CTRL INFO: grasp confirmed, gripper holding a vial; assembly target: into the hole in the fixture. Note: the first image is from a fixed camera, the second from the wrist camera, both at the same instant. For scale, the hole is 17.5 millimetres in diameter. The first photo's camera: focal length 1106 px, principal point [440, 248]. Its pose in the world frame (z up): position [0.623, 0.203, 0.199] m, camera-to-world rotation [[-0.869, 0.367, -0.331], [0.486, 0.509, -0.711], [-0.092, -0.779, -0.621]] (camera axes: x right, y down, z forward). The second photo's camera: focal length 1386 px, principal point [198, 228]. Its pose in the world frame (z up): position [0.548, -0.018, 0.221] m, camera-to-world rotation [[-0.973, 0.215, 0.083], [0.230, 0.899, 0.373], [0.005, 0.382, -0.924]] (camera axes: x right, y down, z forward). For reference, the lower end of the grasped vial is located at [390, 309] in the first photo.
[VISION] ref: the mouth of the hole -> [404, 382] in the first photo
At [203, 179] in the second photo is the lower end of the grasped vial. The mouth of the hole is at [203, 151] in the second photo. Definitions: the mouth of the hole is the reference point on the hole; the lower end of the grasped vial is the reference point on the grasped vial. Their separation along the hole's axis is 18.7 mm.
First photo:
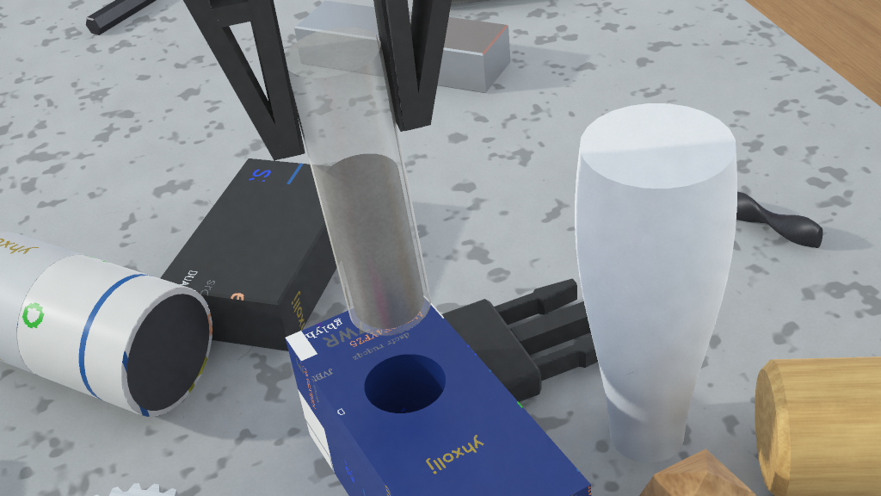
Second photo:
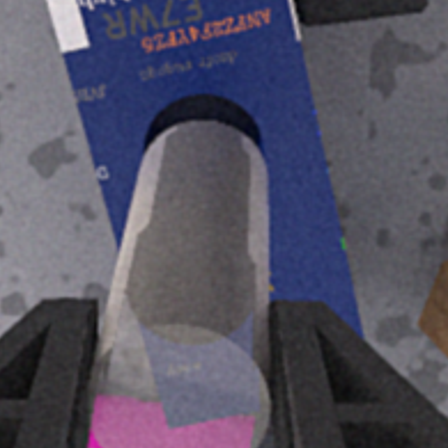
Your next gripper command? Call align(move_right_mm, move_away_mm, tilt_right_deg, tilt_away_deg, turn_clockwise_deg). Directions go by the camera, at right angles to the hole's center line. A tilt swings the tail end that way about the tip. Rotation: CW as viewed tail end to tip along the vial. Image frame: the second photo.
align(0.1, 2.7, 3, 0, 0)
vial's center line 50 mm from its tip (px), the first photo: [343, 101]
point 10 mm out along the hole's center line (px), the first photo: [399, 348]
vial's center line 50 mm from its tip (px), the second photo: [183, 356]
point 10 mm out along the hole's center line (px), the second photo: [204, 175]
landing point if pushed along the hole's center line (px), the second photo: [202, 133]
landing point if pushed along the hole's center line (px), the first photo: [401, 374]
